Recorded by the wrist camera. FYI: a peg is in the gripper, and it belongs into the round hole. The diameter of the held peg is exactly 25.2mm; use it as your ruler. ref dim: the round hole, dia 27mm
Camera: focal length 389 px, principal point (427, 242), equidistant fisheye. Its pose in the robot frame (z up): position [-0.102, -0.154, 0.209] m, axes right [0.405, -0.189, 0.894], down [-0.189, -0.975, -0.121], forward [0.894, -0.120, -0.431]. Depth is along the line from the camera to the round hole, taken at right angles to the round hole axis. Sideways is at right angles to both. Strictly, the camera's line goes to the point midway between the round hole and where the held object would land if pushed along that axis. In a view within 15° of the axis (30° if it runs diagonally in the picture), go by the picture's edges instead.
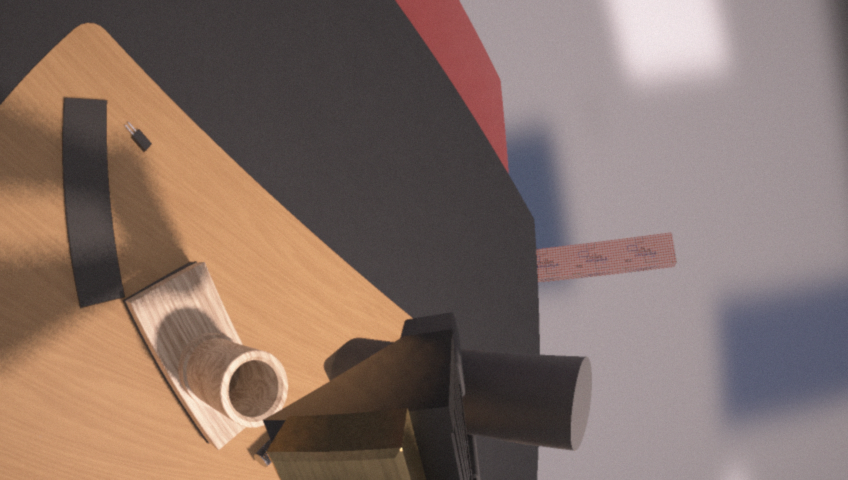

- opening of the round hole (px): (256, 389)
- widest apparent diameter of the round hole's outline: 58 px
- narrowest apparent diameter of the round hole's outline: 50 px
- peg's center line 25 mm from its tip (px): (377, 375)
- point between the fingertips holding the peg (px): (441, 378)
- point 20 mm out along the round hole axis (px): (281, 400)
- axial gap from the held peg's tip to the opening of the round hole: 37.5 mm
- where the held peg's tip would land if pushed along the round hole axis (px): (276, 351)
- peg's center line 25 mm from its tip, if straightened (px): (377, 375)
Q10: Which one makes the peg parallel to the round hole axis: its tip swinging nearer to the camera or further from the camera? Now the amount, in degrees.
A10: 0°
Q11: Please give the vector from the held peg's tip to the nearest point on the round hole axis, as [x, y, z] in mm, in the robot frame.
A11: [-15.8, -12.1, -2.8]
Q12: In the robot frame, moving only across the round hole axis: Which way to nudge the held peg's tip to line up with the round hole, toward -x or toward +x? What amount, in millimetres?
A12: -x, 15.8 mm
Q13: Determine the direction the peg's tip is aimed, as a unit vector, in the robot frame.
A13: [0.15, 0.03, -0.99]
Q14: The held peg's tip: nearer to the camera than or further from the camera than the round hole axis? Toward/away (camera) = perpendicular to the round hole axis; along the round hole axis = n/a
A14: further
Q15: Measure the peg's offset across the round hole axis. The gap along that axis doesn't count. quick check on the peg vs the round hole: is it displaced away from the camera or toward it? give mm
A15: away from the camera, 4.5 mm
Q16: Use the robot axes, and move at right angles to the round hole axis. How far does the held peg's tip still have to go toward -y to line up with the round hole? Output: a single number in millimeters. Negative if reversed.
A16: 12.1
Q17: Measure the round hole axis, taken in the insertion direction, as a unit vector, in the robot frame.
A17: [0.15, 0.03, -0.99]
